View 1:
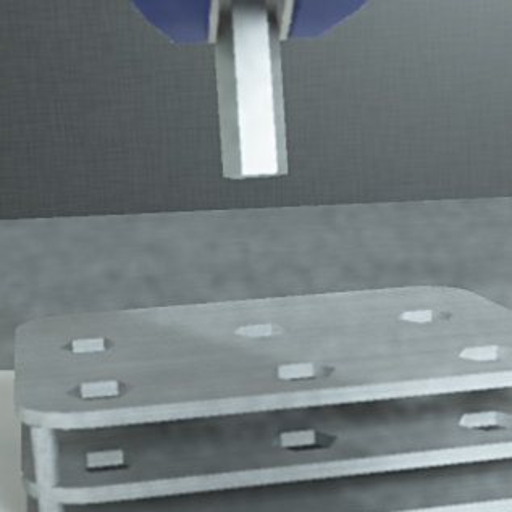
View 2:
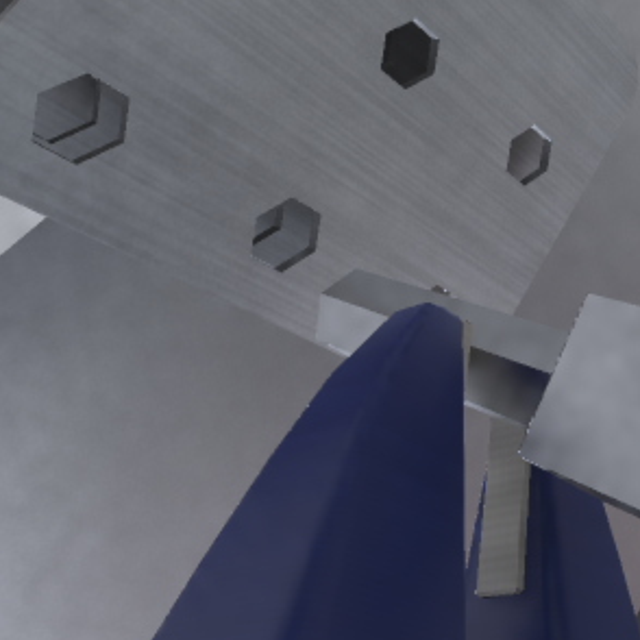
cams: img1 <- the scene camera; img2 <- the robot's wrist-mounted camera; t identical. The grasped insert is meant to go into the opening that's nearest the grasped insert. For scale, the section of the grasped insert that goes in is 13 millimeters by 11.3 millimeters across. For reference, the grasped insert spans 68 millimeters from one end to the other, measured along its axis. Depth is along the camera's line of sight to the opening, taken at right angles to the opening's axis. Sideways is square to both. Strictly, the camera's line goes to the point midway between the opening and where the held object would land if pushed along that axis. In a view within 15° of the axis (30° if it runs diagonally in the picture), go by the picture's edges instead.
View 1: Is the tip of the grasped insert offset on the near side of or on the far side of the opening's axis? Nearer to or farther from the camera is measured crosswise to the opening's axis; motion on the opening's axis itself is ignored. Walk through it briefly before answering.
View 1: tip at [255, 175], opening at [302, 371]
View 2: tip at [351, 311], opening at [286, 234]
Let g be the gap along the axis, d the offset away from view 1's camera, and s the offset to the right in view 1
s ≈ -8.1 mm
In view 1 it looks 39.5 mm out along the axis: 0.97 g + 0.25 d = 39.5
In view 2 it looks 4.2 mm across the axis (down is positive): -0.99 d + 0.16 s = 4.2
Solving: g = 42.2 mm, d = -5.6 mm
So: Near side

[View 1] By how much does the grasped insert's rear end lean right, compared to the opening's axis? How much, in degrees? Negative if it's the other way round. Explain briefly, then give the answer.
Tip at [255, 175]
30 mm back along its center line: [245, 21]
If it were straight, that would be at [248, 17]
The difference has a component of 3.9 px left
At about 5.13 px/mm, that's 3.9 / 5.13 = 0.8 mm
Its rear end leans asin(0.8 / 30) = 2° that way, so its tip points right
So: -2

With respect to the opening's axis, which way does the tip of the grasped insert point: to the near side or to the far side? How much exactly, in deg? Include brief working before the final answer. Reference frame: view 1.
If it were straight, the grasped insert would be seen about 85° from end-on
It's seen about 94° from end-on
Its rear end leans 94 - 85 = 9° to the far side, so its tip points to the near side
So: Near side, 9°

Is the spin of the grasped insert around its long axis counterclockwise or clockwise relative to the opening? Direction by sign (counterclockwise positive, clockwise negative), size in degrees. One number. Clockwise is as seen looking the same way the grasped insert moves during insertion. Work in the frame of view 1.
-2
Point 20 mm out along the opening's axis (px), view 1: [299, 279]
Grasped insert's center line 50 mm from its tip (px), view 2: [609, 404]
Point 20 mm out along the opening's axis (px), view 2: [337, 267]
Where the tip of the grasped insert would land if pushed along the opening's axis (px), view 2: [237, 231]
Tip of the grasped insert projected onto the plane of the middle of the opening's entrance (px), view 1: [264, 379]

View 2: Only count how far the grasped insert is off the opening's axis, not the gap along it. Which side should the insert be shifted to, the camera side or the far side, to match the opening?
The far side, 8.8 mm.

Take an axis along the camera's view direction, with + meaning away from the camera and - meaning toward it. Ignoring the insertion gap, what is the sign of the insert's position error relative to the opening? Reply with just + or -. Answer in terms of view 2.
-
